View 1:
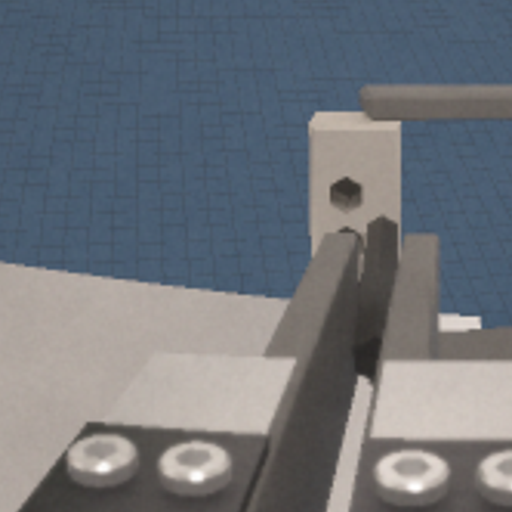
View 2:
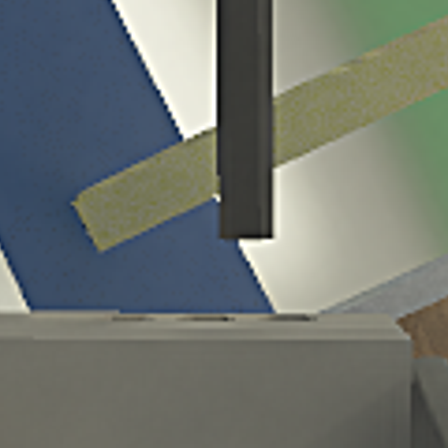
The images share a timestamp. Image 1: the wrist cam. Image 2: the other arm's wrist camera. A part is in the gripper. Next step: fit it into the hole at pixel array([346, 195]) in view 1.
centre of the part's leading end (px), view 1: (382, 231)
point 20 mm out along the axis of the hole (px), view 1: (340, 217)
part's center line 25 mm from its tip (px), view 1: (380, 268)
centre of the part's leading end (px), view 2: (246, 239)
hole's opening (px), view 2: (286, 318)
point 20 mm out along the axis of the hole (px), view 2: (286, 170)
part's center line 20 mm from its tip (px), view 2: (244, 82)
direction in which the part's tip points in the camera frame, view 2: [0.01, 1.00, 0.07]
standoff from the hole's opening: 11.1 mm
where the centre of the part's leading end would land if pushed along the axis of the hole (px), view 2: (246, 325)
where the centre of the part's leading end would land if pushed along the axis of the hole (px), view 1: (383, 218)

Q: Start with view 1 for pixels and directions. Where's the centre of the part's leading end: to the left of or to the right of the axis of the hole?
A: right

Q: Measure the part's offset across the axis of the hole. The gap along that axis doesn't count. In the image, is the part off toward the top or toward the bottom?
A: Bottom

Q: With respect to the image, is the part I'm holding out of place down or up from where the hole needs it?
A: down

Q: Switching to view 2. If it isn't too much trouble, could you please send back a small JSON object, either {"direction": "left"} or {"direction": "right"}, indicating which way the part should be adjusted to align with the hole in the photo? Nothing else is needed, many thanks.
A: {"direction": "right"}

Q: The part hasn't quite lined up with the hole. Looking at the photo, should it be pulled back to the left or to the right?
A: It should be pulled back to the right.
